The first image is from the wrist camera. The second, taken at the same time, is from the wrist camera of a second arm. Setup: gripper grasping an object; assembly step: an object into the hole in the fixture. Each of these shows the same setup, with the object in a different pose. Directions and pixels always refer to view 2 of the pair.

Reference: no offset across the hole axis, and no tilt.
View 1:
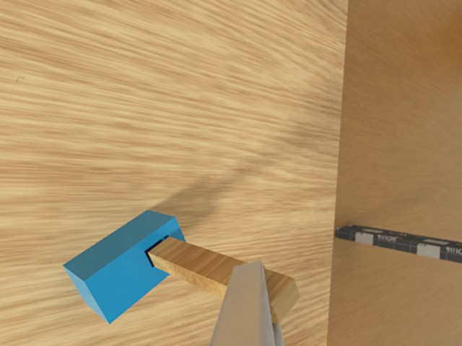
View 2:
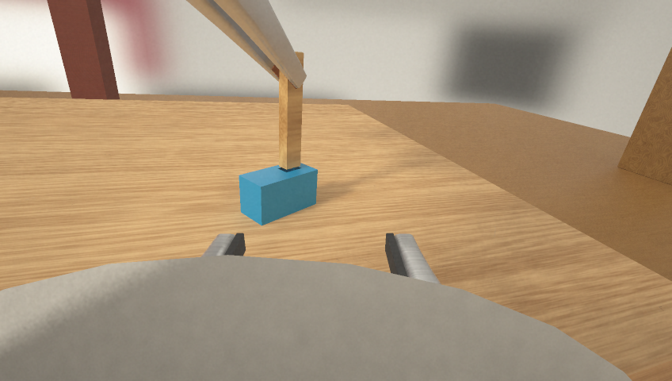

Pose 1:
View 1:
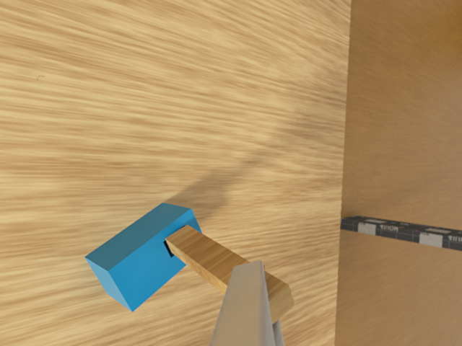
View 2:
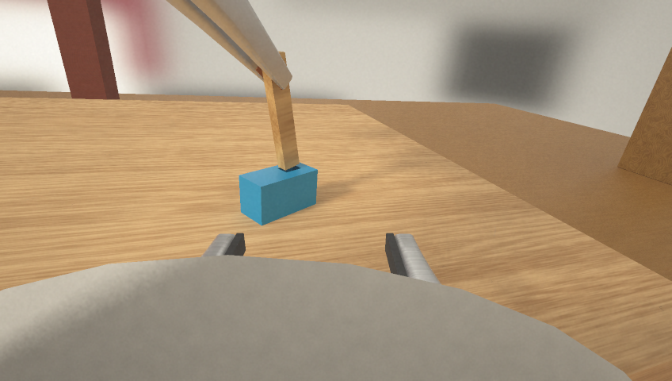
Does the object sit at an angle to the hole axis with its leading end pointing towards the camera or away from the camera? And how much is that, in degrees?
away, 7°

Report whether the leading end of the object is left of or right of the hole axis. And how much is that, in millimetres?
left, 1 mm

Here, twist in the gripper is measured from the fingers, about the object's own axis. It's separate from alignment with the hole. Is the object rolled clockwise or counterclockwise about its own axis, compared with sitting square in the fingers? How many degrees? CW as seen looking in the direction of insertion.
0°

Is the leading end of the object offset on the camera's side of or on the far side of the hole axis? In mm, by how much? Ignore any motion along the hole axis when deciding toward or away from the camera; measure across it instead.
far side, 2 mm
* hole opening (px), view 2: (289, 168)
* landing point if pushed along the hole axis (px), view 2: (288, 167)
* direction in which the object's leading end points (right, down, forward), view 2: [0.05, 0.85, 0.53]

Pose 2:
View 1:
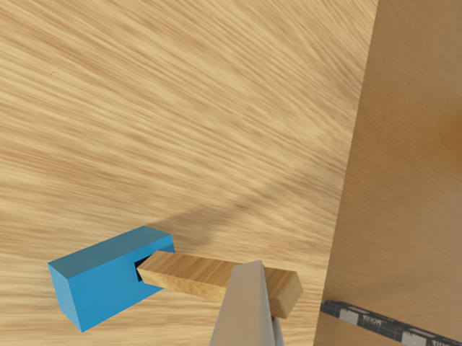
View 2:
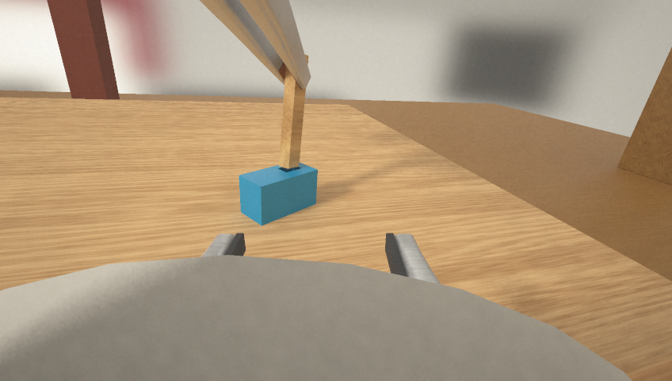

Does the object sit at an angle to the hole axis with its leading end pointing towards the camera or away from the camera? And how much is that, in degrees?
towards, 8°

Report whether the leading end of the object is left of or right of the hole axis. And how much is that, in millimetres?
left, 1 mm

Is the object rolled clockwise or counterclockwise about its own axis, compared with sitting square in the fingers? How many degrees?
0°

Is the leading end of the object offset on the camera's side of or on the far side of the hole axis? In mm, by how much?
0 mm
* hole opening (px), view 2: (289, 168)
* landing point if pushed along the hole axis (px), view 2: (289, 168)
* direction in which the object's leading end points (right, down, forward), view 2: [-0.12, 0.96, 0.27]
